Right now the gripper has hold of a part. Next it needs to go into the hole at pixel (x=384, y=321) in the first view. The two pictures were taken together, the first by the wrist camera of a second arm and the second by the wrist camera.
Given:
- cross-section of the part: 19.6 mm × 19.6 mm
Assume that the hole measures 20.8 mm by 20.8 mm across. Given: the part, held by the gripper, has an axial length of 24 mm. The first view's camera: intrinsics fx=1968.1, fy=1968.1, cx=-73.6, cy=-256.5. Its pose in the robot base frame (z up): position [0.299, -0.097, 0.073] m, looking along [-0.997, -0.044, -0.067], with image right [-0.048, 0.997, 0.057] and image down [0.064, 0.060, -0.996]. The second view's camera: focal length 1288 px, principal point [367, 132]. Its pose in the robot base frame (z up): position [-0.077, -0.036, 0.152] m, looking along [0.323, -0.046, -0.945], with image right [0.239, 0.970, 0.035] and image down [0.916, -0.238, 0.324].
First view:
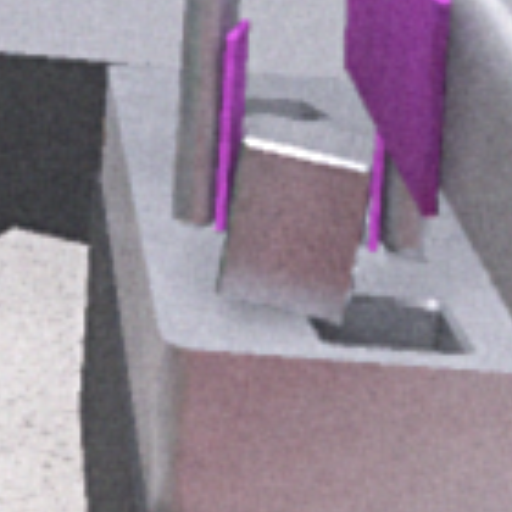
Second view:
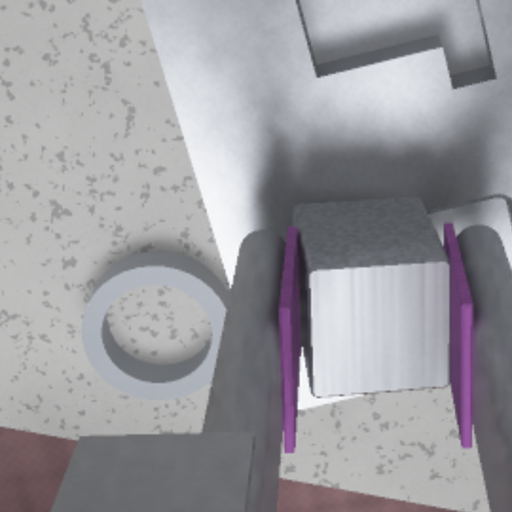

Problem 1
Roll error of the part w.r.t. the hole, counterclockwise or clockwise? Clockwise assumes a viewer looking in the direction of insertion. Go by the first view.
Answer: clockwise
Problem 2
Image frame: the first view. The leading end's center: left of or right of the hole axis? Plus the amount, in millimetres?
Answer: left, 15 mm
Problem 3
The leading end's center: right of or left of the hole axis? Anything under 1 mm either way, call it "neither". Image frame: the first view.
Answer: left
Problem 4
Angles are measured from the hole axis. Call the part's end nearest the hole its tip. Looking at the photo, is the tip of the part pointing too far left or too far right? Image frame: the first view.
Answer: It's pointing too far left.
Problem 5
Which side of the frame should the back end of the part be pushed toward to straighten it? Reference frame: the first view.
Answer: Left
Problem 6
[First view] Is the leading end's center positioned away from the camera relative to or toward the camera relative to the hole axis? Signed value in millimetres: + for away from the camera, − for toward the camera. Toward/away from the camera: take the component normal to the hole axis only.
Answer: +4
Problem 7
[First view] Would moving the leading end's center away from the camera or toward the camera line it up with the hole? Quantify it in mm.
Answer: toward, 4 mm
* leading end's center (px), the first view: [285, 291]
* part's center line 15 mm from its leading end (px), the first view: [302, 195]
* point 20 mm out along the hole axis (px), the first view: [394, 189]
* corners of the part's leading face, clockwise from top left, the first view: [231, 259], [350, 288], [342, 325], [216, 294]
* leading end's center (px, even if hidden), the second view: [358, 259]
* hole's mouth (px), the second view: [455, 274]
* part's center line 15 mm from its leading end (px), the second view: [371, 301]
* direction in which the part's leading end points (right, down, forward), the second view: [-0.13, -0.30, 0.94]
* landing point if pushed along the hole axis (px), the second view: [358, 256]
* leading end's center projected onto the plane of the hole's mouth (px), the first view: [284, 299]
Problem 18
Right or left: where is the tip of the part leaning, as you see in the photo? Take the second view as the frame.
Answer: left
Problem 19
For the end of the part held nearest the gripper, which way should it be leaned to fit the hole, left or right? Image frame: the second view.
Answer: left
